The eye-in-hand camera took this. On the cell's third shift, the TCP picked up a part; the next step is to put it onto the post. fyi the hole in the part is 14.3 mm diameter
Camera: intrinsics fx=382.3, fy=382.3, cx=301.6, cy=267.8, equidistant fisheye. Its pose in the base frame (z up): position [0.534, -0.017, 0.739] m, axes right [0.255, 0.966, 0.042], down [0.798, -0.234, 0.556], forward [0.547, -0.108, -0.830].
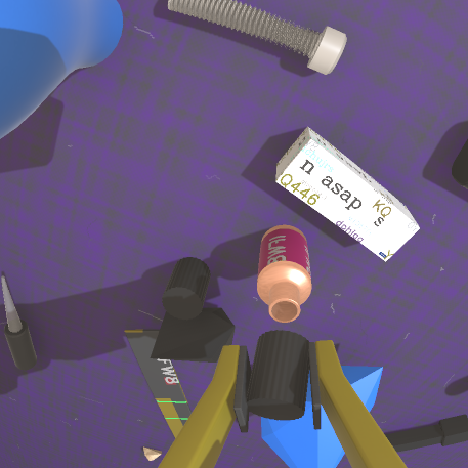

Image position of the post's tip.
(284, 311)

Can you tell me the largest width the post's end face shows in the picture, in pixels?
32 px

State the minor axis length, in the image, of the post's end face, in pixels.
24 px

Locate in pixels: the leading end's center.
(284, 344)

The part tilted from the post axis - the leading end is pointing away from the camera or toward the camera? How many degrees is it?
Toward, 14°

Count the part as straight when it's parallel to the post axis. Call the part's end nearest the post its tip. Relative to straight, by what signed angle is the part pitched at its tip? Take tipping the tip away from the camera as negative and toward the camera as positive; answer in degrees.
+14°

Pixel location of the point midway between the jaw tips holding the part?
(278, 357)

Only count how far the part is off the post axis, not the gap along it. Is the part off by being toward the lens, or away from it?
Away from the lens, 4.7 mm.

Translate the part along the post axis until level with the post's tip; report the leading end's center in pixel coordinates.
(284, 320)

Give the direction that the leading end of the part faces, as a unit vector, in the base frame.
[-0.19, 0.20, -0.96]

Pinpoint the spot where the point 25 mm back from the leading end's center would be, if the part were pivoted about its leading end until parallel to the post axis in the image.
(285, 398)

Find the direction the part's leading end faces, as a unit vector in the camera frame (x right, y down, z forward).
[0.10, -0.74, 0.67]

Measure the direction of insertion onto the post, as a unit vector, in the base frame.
[0.00, 0.00, -1.00]

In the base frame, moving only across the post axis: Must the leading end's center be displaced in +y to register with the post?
Yes

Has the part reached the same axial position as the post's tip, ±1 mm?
No

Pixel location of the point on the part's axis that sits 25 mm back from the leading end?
(275, 406)

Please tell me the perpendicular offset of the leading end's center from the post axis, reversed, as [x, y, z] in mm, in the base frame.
[-4.5, 1.4, 0.0]

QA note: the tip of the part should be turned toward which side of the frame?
Left

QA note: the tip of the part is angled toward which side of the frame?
Right
